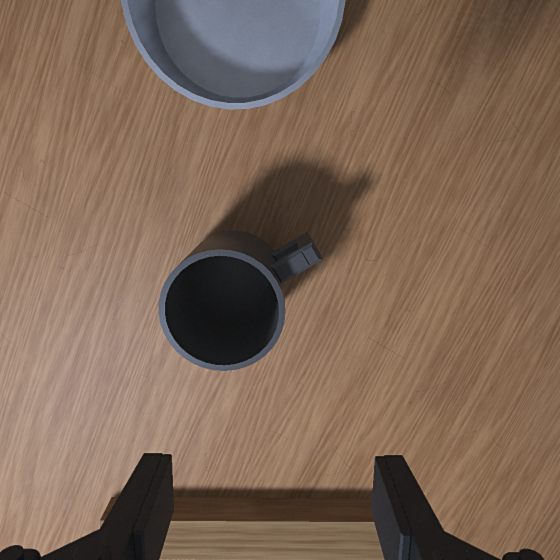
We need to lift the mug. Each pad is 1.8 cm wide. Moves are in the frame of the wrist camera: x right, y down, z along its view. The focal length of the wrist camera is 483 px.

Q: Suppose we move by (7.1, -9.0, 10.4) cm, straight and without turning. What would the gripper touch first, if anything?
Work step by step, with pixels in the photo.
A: Path of the gripper's tip: (273, 482) to (420, 211)
Height above the table: 22.1 cm to 9.9 cm
Nothing is in the way.
Answer: Nothing

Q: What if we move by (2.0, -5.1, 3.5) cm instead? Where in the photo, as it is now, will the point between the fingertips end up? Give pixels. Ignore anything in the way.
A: (330, 294)

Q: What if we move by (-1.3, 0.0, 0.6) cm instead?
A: (227, 474)

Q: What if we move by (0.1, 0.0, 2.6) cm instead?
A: (278, 449)

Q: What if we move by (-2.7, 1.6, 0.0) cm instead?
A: (174, 541)

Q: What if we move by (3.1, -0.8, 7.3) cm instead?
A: (348, 391)

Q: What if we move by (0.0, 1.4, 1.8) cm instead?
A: (274, 503)

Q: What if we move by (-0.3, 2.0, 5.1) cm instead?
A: (267, 477)

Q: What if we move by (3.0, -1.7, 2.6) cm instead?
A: (365, 397)
